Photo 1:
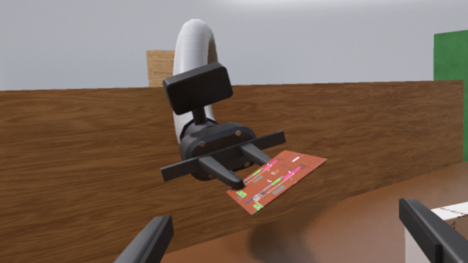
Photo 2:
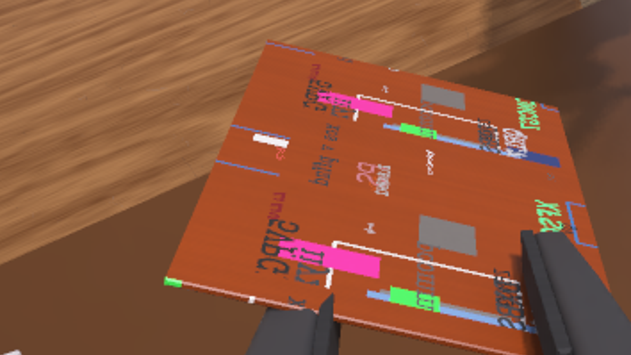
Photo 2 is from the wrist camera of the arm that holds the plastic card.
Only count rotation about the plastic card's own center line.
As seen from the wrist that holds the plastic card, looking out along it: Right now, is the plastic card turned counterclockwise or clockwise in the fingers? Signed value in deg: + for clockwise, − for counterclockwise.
17

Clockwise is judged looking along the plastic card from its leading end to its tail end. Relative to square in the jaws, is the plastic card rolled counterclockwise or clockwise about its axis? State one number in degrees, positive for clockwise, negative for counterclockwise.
-17

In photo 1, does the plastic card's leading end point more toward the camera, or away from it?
toward
